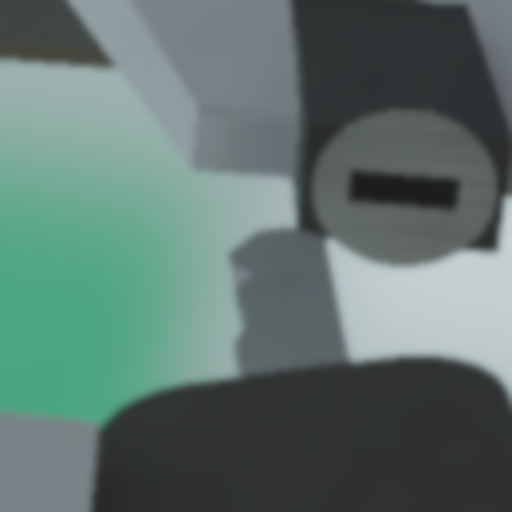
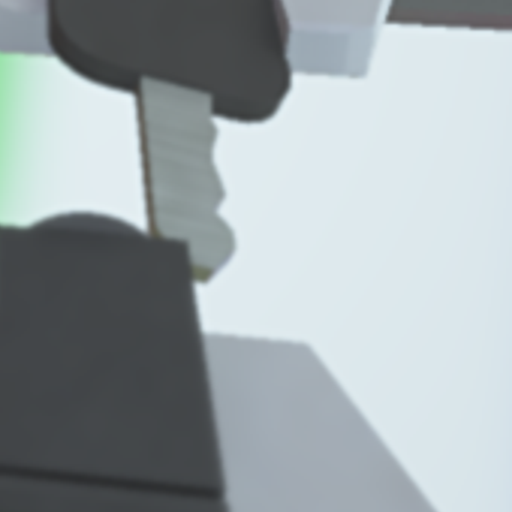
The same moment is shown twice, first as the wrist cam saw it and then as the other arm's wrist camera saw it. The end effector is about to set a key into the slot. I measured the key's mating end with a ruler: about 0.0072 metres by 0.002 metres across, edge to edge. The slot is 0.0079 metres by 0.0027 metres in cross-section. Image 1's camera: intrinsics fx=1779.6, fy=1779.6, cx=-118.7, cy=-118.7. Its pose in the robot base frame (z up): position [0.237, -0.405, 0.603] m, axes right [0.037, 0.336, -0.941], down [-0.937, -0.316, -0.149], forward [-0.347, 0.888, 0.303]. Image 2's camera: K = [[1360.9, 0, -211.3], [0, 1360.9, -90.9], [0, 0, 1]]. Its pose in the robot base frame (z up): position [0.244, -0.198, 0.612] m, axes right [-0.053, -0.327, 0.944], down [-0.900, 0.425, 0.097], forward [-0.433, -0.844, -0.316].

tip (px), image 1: x=274, y=240
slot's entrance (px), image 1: x=403, y=190
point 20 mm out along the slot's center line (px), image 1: x=436, y=346
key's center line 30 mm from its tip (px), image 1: x=304, y=460
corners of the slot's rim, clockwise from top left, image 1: x=350, y=169, x=461, y=178, x=457, y=210, x=347, y=201
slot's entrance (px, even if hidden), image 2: x=84, y=279
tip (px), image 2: x=197, y=274
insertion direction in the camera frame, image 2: [-0.16, 0.44, -0.89]
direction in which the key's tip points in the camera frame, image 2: [-0.15, 0.54, -0.83]
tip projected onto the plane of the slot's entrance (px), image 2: x=204, y=315
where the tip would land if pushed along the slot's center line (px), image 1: x=272, y=207
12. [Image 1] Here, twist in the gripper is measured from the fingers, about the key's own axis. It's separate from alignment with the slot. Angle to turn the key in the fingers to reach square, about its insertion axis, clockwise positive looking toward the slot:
+14.7°
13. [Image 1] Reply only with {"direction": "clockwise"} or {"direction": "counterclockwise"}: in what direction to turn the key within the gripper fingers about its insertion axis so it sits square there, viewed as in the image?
{"direction": "clockwise"}
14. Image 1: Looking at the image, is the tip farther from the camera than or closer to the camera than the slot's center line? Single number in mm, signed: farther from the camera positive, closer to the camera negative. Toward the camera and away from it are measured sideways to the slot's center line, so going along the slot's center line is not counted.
0.5
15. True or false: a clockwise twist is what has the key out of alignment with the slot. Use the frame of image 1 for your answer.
False
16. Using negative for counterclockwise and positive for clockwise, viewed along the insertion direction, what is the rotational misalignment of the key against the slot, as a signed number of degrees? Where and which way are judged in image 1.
-14.6°
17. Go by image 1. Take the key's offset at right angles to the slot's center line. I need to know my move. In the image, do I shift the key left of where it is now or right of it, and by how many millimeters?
Right of it, 9.6 mm
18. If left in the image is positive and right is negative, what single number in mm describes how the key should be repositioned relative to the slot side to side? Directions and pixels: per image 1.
-9.6 mm
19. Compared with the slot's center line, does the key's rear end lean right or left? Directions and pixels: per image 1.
right
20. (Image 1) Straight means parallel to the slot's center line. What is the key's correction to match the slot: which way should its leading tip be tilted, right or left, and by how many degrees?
Right, 2.0 degrees
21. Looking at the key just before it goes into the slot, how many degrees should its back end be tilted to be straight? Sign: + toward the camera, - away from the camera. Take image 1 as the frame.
-6.9°
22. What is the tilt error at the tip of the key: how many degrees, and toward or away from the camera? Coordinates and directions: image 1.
6.9° away from the camera
